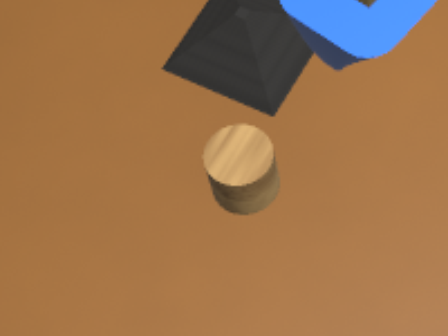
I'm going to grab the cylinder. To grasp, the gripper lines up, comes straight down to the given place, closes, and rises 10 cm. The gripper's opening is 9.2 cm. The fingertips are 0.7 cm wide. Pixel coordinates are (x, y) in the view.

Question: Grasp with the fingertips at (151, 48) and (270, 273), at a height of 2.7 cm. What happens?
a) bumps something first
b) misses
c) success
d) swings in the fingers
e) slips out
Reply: b
